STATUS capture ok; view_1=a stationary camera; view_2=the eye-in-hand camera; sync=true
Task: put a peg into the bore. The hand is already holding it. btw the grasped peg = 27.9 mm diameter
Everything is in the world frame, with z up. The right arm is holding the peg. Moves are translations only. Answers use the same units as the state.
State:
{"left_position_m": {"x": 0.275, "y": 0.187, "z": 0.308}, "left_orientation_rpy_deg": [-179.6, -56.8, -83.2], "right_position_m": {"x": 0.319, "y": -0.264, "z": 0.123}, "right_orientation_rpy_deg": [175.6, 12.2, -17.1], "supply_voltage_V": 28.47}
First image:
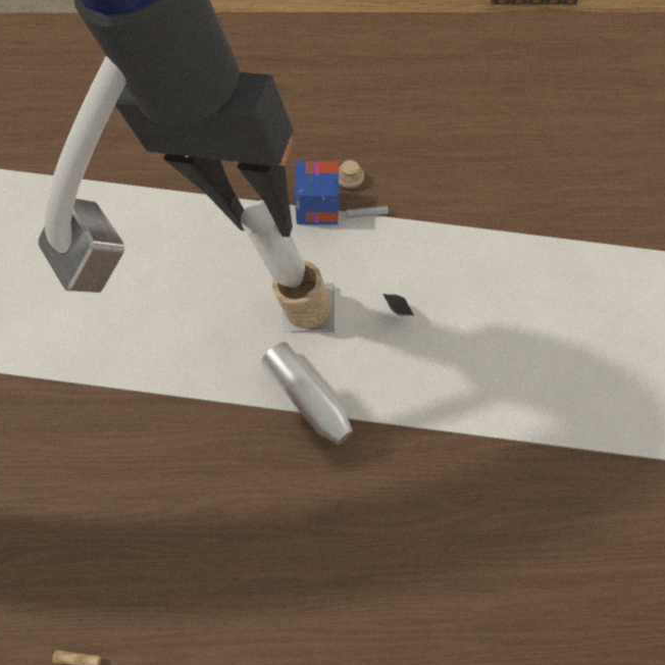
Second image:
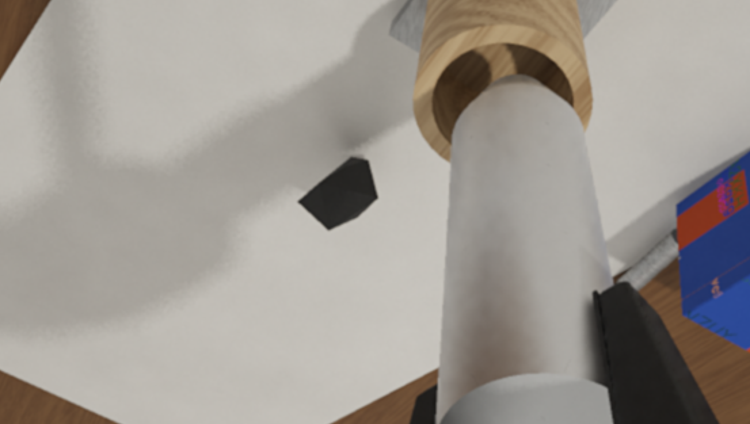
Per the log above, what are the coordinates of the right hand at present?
{"x": 0.319, "y": -0.264, "z": 0.123}

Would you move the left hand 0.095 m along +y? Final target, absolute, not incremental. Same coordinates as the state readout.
{"x": 0.275, "y": 0.282, "z": 0.308}
